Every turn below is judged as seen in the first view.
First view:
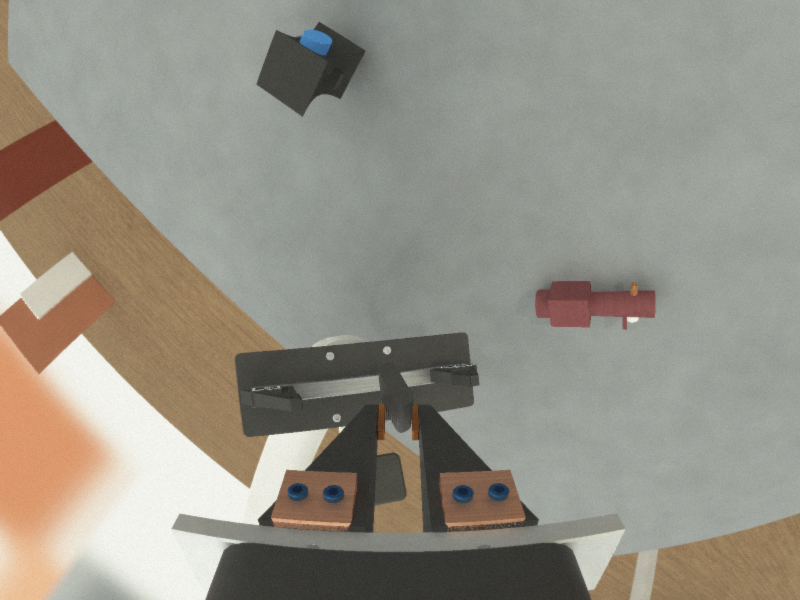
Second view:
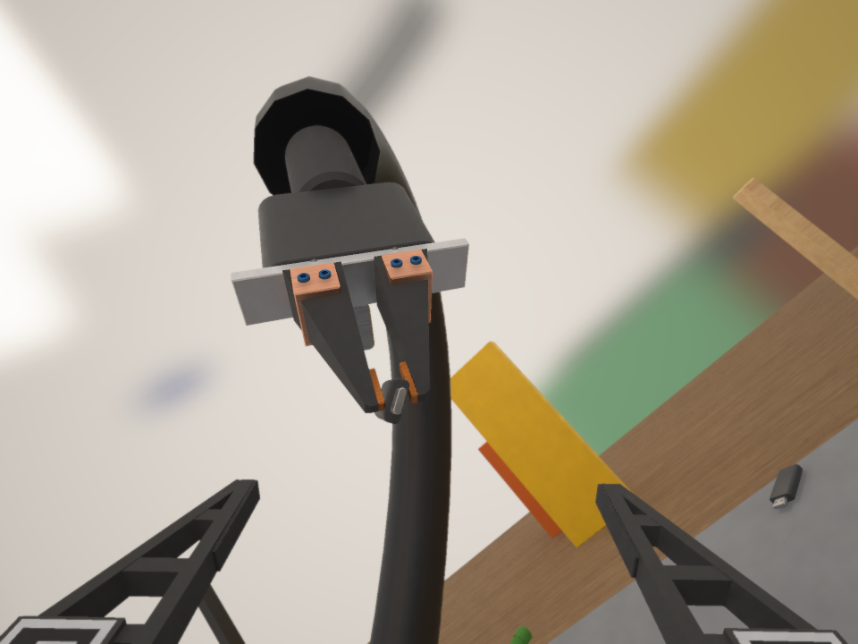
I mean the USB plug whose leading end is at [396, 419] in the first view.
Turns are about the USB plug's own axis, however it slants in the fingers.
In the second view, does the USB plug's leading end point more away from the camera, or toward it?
toward

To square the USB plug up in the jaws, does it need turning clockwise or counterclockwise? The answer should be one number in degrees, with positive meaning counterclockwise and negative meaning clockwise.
-28

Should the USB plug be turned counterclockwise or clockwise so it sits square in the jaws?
clockwise
